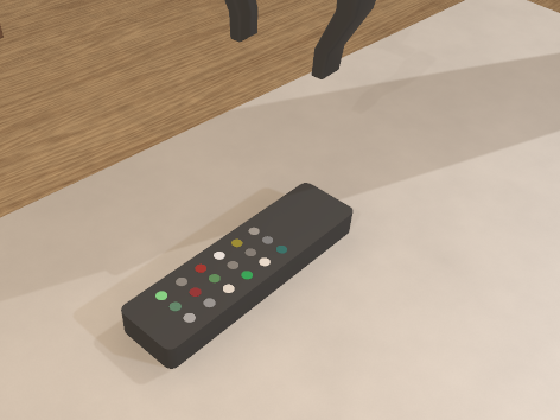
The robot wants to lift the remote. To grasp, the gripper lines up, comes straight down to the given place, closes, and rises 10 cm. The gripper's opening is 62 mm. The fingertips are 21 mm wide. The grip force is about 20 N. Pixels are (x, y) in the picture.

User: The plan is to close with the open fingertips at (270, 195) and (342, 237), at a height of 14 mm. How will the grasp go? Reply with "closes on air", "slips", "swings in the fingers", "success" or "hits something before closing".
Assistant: success
